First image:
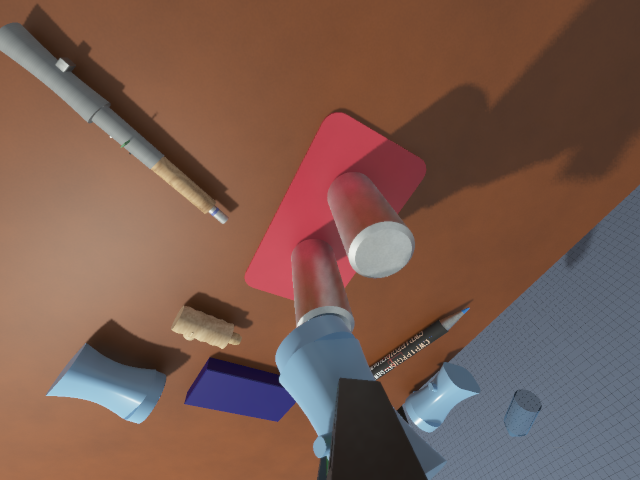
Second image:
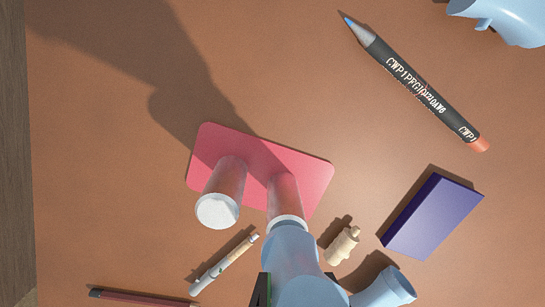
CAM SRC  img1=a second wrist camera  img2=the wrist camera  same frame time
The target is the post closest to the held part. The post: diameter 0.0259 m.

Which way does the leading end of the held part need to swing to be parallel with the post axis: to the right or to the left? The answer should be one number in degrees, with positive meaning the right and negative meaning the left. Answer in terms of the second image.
+4
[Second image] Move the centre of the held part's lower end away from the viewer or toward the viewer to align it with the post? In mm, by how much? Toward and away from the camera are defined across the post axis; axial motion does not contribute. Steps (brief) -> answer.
The second image: leading end at [288, 251], post at [287, 234]
The first image: leading end at [311, 343], post at [326, 331]
Let g be the gap along the axis, d the offset away from the second image's camera, and s the offset to the right in the second image
s ≈ -0.5 mm
In the second image it looks 9.6 mm out along the axis: 0.68 g + 0.74 d = 9.6
In the first image it looks -7.0 mm across the axis (right is positive): -0.98 d - 0.18 s = -7.0
Solving: g = 6.2 mm, d = 7.2 mm
Answer: toward, 7.2 mm
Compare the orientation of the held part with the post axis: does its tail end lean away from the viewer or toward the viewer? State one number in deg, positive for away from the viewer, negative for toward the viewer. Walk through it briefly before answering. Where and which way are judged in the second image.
If it were straight, the held part would be seen about 47° from end-on
It's seen about 26° from end-on
Its tail end leans 47 - 26 = 21° toward the viewer, so its leading end points away from the viewer
Answer: -21
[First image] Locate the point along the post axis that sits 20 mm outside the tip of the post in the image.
[334, 372]
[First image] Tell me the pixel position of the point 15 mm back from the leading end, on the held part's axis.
[329, 374]
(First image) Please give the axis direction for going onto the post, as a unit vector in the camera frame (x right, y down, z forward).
[-0.13, -0.52, 0.84]
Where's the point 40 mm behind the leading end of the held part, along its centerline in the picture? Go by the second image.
[298, 296]
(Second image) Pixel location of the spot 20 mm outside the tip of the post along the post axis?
[290, 261]
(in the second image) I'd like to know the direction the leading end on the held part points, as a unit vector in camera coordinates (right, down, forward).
[-0.04, -0.02, 1.00]
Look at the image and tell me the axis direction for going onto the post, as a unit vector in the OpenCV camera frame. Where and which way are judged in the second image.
[-0.01, -0.38, 0.92]
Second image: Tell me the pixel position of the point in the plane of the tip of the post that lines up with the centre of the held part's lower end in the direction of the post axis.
[287, 243]
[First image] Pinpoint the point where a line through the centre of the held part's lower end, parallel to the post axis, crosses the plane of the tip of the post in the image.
[309, 331]
